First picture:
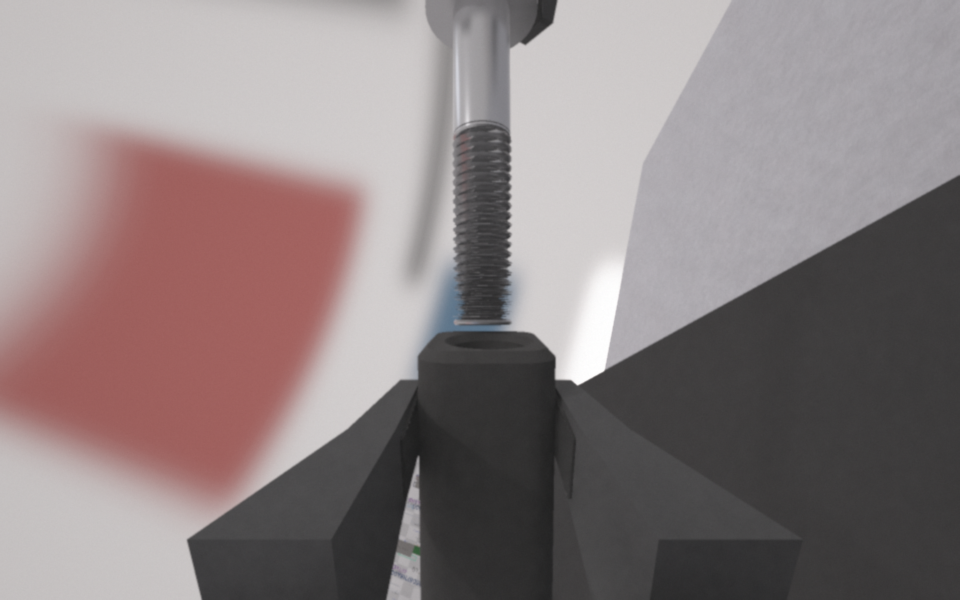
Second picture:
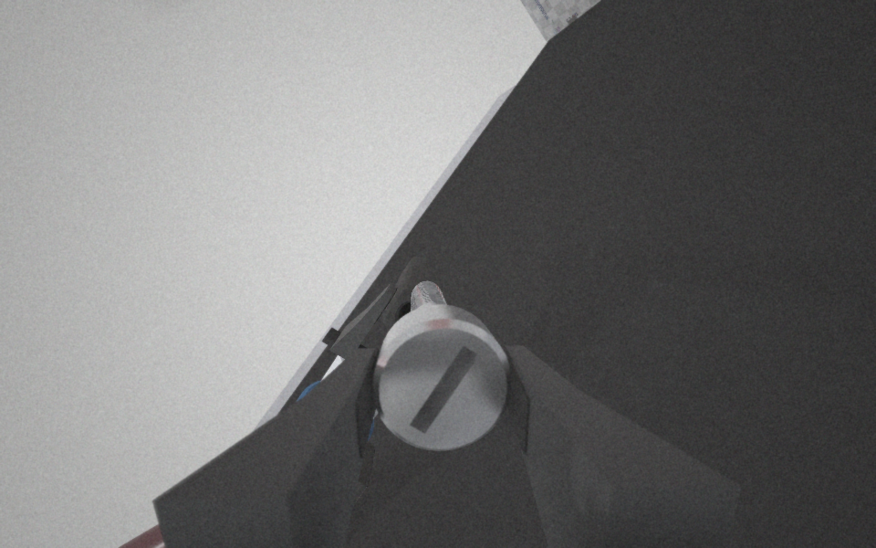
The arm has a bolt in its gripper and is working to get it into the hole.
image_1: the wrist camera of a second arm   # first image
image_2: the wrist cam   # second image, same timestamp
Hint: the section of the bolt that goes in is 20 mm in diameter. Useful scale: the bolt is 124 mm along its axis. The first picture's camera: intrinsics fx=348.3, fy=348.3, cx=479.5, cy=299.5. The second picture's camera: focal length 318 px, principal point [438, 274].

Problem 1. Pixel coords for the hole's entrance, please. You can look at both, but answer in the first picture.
[488, 340]

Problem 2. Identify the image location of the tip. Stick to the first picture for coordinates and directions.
[482, 324]

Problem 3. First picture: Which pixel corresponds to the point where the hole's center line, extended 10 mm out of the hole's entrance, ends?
[489, 304]

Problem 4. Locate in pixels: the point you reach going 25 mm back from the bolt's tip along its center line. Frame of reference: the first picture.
[482, 249]

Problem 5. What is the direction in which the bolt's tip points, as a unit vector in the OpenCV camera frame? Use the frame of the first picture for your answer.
[0.01, 1.00, -0.04]

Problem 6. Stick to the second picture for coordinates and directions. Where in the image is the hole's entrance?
[413, 317]

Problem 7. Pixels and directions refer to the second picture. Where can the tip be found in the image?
[426, 295]

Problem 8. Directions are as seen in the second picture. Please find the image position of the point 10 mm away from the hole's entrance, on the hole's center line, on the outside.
[412, 323]

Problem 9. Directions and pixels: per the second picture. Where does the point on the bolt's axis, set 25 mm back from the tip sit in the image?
[428, 304]

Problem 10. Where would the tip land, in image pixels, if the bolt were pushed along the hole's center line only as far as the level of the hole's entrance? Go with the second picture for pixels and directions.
[426, 294]

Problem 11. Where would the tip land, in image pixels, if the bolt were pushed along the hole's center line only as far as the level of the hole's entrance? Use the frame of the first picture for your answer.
[482, 330]

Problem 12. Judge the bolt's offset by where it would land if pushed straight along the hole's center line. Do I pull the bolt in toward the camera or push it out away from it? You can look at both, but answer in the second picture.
Push it out away from the camera, 17 mm.

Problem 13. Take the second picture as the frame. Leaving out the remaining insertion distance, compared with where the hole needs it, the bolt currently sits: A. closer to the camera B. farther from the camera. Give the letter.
A

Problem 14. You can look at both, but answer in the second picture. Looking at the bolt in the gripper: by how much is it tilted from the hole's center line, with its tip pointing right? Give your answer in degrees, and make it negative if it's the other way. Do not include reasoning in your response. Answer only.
-3

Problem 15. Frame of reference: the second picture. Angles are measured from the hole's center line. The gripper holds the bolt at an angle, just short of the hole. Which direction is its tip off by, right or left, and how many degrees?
Left, 3 degrees

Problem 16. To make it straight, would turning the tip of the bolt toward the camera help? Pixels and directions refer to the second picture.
Yes

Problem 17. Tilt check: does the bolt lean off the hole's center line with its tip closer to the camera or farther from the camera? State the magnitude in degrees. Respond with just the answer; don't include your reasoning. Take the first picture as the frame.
6 degrees closer

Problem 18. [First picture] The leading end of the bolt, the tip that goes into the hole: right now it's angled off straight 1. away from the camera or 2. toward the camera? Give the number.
2
